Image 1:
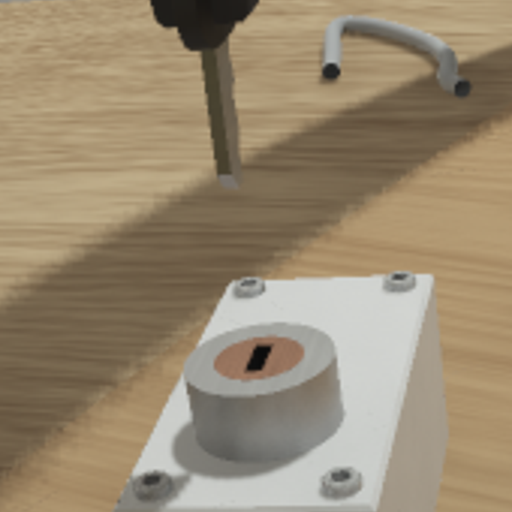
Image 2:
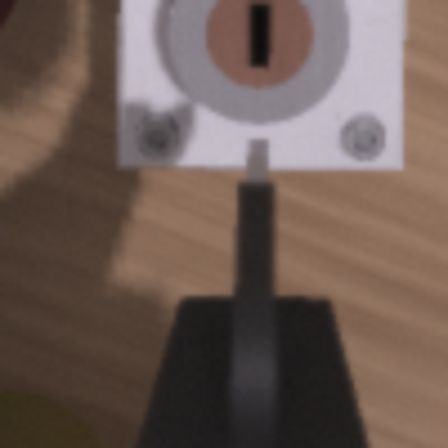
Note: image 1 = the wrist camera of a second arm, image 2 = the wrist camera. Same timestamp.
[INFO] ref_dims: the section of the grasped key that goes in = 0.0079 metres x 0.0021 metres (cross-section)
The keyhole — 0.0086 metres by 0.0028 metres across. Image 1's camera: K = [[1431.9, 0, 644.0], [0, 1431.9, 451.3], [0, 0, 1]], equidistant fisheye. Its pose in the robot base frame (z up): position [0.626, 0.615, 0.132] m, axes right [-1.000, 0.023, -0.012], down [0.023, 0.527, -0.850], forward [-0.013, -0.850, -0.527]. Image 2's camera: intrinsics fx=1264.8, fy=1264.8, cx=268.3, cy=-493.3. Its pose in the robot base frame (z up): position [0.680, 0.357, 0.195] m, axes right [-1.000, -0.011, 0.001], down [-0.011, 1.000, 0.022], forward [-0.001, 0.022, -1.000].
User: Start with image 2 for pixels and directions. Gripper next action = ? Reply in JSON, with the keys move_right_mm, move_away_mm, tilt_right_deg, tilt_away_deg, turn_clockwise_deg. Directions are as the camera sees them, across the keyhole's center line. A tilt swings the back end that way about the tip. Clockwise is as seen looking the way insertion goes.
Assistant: {"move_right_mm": -0.1, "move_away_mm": -0.1, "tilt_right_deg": 0, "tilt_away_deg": 0, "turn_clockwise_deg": 0}
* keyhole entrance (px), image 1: (259, 357)
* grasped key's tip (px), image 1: (233, 184)
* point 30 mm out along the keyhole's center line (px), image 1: (231, 170)
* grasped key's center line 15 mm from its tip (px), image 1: (220, 84)
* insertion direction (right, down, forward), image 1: [0.01, 0.85, 0.53]
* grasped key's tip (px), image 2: (258, 150)
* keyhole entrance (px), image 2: (259, 35)
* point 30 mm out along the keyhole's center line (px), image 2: (257, 160)
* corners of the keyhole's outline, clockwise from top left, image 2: (248, 1), (270, 2), (269, 68), (247, 67)
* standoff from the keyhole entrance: 28 mm
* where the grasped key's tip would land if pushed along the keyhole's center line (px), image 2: (259, 35)
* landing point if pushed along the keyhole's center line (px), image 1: (259, 358)
